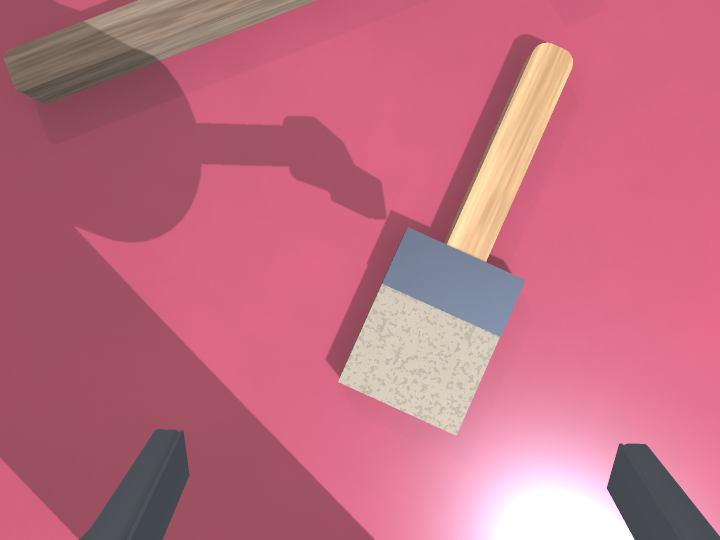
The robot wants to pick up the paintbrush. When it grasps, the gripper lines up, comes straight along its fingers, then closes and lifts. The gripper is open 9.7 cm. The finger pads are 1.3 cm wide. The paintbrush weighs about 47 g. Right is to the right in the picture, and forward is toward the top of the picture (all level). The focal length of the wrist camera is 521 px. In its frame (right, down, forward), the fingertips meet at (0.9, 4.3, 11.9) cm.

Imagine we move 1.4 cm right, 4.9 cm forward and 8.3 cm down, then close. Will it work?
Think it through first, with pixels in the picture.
Open fingertips: (295, 259) and (544, 266)
Their height above the table: 2.8 cm
Way in: clear.
Between the pads: nothing. They close 1.4 cm short of it.
Answer: No.

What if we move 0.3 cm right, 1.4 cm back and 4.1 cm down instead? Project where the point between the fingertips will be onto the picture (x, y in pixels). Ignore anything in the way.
(399, 462)
